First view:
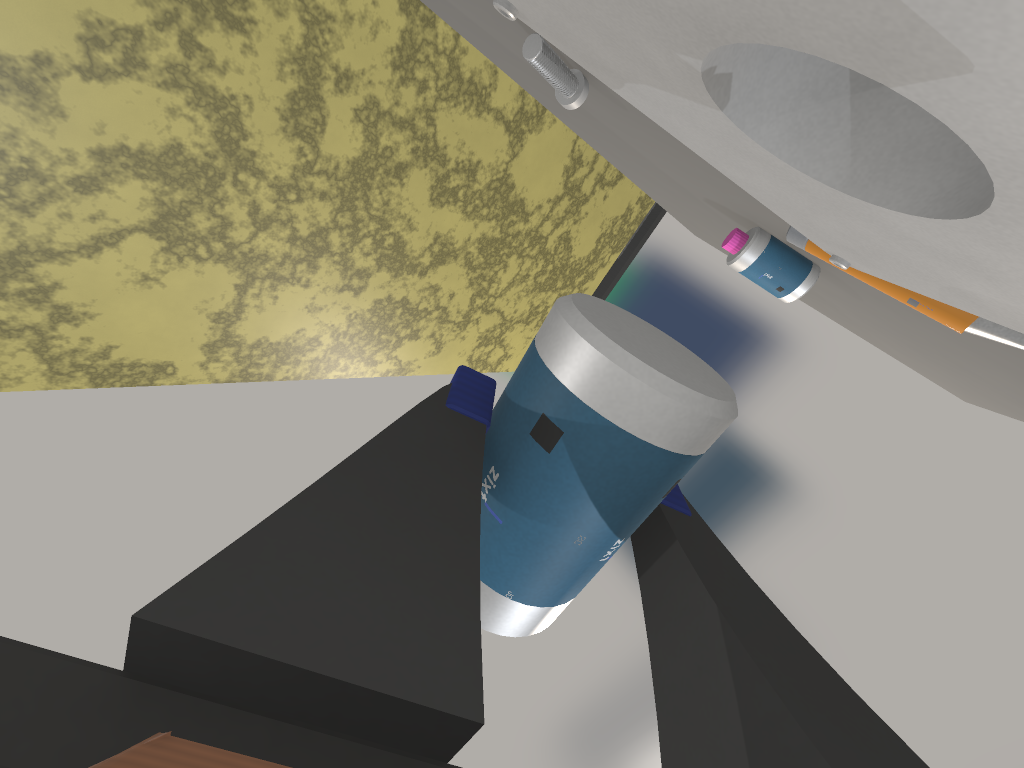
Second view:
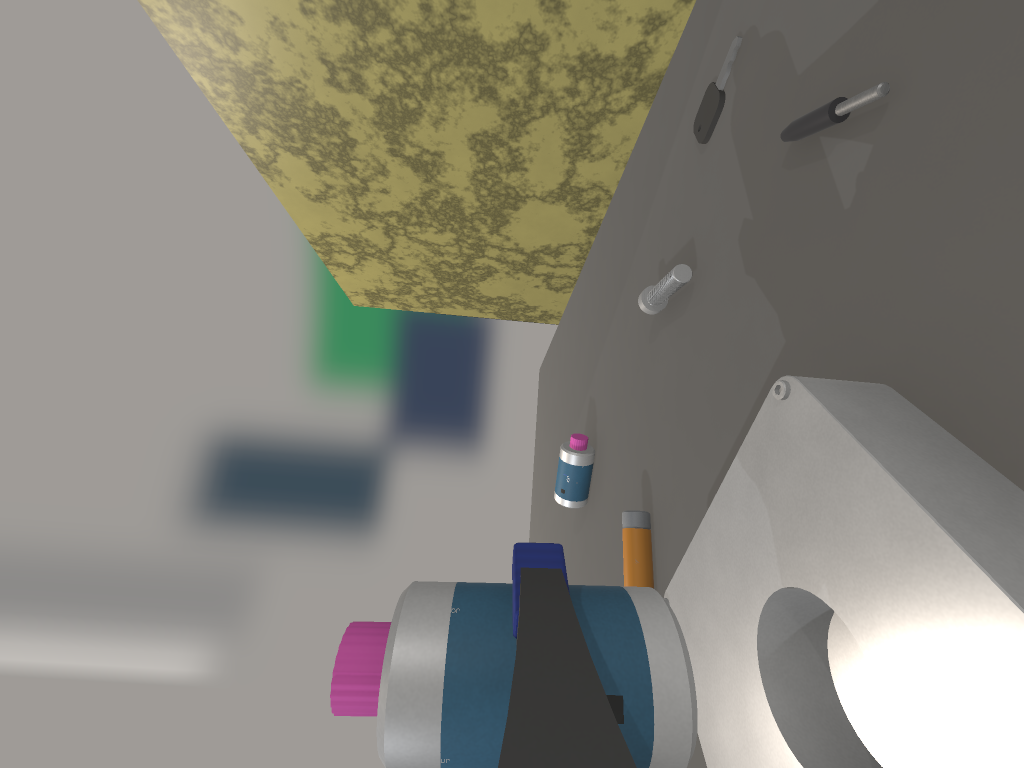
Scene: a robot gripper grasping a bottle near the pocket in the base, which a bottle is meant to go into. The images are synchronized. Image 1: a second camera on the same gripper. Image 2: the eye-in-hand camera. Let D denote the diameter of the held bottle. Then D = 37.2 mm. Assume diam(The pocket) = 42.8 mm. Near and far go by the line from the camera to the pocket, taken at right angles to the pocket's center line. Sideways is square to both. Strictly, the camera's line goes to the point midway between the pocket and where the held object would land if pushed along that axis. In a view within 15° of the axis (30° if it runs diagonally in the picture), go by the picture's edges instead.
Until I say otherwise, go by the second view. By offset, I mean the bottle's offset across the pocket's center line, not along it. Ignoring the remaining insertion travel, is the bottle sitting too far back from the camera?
No.

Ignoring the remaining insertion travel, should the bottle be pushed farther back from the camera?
Yes.

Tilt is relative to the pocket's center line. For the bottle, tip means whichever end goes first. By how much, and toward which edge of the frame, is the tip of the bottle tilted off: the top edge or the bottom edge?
2° toward the top edge

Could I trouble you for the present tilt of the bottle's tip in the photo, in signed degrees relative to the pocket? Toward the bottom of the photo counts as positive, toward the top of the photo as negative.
-2°

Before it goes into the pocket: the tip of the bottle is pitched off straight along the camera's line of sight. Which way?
Toward the lens

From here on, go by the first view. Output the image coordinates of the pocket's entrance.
(825, 139)

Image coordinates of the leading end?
(651, 342)

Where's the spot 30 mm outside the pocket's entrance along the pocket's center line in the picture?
(688, 310)

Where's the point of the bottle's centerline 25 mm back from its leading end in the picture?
(578, 443)

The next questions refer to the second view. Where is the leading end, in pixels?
(665, 672)

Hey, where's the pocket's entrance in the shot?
(809, 681)

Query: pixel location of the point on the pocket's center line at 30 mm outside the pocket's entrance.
(691, 673)

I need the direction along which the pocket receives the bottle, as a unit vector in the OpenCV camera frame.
[1.00, 0.09, 0.04]

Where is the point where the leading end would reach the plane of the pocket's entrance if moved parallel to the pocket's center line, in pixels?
(816, 681)

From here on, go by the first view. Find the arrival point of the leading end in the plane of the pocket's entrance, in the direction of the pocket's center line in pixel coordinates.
(820, 129)
